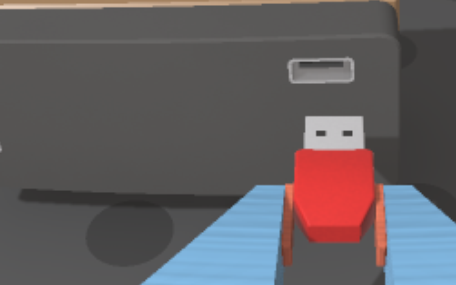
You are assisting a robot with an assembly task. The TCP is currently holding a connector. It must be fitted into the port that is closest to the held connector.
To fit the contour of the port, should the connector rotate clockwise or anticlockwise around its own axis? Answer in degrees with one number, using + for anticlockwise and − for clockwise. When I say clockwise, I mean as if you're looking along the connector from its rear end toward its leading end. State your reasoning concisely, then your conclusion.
Across its leading end, its midline runs from (305, 123) to (362, 123)
Matched to the port, that would run from (305, 124) to (362, 122)
So it's rolled about 2° clockwise
Answer: 2

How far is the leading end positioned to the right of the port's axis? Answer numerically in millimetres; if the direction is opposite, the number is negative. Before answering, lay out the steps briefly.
Leading end at (334, 123), port at (321, 70)
Gap along the axis ≈ 9.4 mm
Pushed straight in, it lands at (334, 95)
Its miss has a component of 13.1 px to the right
Scale that way ≈ 4.61 px/mm
Offset = 13.1 / 4.61 = 2.8 mm
Answer: 2.8

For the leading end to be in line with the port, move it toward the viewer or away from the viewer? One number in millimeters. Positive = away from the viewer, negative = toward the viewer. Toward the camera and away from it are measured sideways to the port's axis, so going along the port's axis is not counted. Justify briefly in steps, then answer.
Leading end at (334, 123), port at (321, 70)
Gap along the axis ≈ 9.4 mm
Pushed straight in, it lands at (334, 95)
Its miss has a component of 24.9 px away from the viewer
Scale that way ≈ 3.62 px/mm
Offset = 24.9 / 3.62 = 6.9 mm
Answer: -6.9

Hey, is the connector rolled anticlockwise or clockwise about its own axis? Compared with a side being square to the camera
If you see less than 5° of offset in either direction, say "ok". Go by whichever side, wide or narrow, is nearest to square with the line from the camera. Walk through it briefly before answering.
Across its leading end, its midline runs from (305, 123) to (362, 123)
Square to the camera, that would run from (305, 123) to (362, 123)
So it's rolled about 0°
Answer: ok

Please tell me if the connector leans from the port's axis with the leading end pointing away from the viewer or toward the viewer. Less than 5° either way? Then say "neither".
neither

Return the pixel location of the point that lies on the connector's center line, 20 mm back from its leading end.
(334, 190)

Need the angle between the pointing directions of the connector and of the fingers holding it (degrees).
0°

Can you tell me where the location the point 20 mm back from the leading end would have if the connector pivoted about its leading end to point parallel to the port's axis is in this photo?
(334, 190)

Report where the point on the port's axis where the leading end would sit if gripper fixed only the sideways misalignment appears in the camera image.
(320, 98)
